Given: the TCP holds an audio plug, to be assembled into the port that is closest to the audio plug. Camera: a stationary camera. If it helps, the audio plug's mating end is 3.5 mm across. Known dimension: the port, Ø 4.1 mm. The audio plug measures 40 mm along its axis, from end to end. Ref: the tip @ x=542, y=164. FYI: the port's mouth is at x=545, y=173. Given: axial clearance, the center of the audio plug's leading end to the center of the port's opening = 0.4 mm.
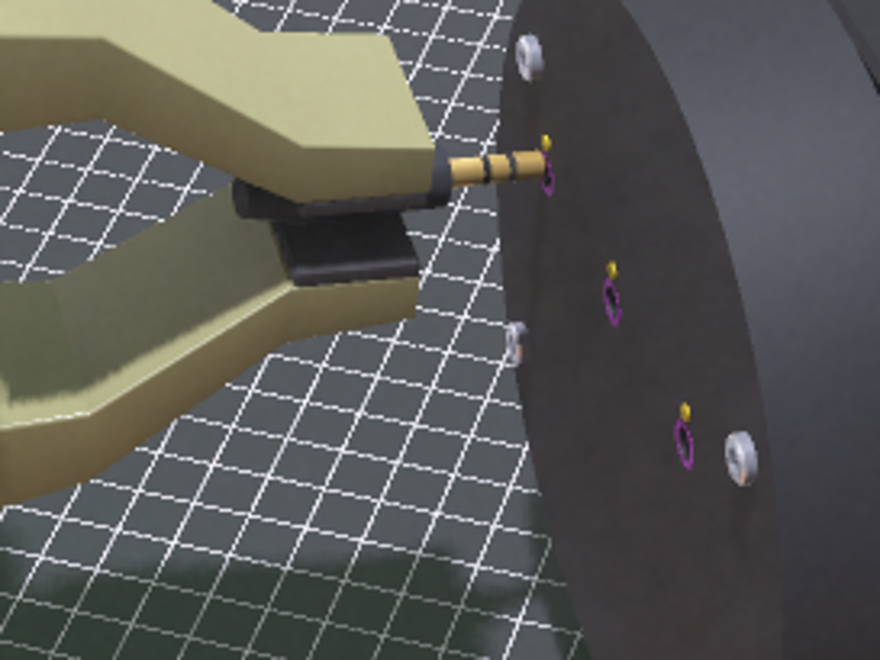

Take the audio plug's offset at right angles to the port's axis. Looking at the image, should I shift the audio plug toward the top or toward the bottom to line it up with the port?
Shift it toward the bottom of the image.

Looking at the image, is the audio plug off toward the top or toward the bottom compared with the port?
It's off toward the top of the image.

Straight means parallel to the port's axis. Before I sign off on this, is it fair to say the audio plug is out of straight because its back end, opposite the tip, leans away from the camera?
No

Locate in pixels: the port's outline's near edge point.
x=550, y=172

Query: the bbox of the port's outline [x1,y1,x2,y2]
[540, 157, 551, 189]

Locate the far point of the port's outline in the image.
x=541, y=174

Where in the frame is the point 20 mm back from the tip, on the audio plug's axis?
x=394, y=180

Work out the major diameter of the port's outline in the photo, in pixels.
33

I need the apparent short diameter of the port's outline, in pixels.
9

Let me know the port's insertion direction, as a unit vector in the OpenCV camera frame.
[0.97, -0.19, 0.15]

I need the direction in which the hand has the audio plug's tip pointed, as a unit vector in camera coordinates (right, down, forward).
[0.93, -0.13, 0.34]

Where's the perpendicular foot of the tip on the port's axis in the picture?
x=542, y=174

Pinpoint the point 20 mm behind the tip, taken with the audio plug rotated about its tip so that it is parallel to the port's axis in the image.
x=386, y=191

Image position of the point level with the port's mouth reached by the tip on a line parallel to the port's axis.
x=545, y=163
